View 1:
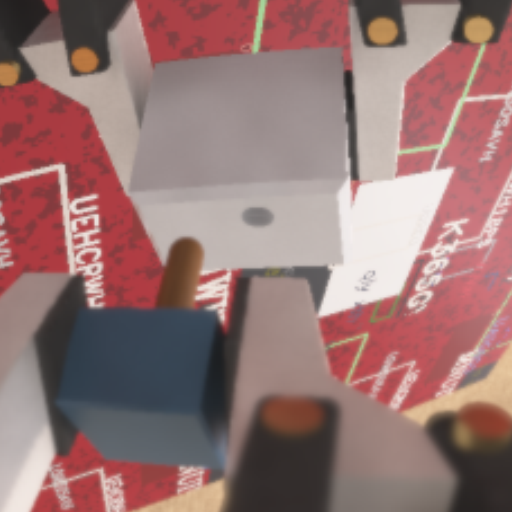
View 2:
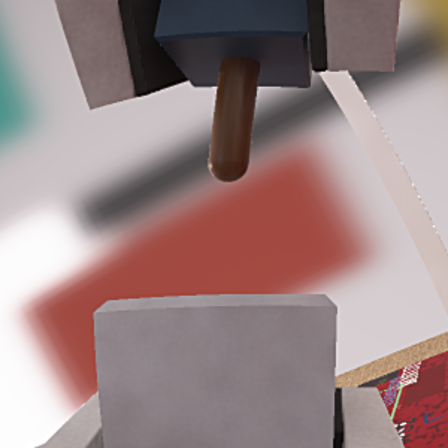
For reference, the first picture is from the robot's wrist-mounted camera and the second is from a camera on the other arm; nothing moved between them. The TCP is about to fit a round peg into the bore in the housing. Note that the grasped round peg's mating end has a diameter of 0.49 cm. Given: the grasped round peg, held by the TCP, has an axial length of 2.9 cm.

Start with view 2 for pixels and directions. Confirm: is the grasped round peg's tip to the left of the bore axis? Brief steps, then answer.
Tip at [226, 181], bore at [200, 295]
Gap along the axis ≈ 13.8 mm
Pushed straight in, it lands at [224, 292]
Its miss has a component of 23.7 px right
Scale that way ≈ 7.38 px/mm
Offset = 23.7 / 7.38 = 3.2 mm
Final answer: No
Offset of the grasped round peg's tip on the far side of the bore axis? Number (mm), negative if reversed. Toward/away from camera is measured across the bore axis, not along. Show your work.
View 2: tip at [226, 181], bore at [200, 295]
View 1: tip at [189, 240], bore at [257, 217]
Let g be the gap along the axis, d the offset away from view 2's camera, and s the offset to the right in view 2
s ≈ 3.2 mm
In view 2 it looks 14.1 mm out along the axis: 1.0 g - 0.02 d = 14.1
In view 1 it looks 3.7 mm out along the axis: 0.8 g + 0.55 d + 0.25 s = 3.7
Solving: g = 13.8 mm, d = -14.8 mm
Final answer: -14.8
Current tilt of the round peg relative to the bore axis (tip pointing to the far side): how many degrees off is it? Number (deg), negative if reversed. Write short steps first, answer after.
Tip at [226, 181]
20 mm back along its center line: [244, 39]
If it were straight, that would be at [234, 45]
The difference has a component of 7.0 px to the near side
At about 3.85 px/mm, that's 7.0 / 3.85 = 1.8 mm
Its rear end leans asin(1.8 / 20) = 5° that way, so its tip points to the far side
Final answer: 5
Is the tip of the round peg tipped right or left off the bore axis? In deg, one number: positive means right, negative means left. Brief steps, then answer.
Tip at [226, 181]
20 mm back along its center line: [244, 39]
If it were straight, that would be at [234, 45]
The difference has a component of 8.1 px right
At about 8.01 px/mm, that's 8.1 / 8.01 = 1.0 mm
Its rear end leans asin(1.0 / 20) = 3° that way, so its tip points left
Final answer: -3
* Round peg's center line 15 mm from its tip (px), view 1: [167, 335]
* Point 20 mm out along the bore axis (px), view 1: [250, 327]
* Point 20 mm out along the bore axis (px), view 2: [203, 169]
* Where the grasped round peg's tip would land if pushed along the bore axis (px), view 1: [199, 164]
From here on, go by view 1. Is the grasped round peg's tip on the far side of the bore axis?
No
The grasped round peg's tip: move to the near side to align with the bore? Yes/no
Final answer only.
No
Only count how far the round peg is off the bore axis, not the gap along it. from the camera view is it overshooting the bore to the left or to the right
to the left
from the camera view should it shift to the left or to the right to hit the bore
to the right
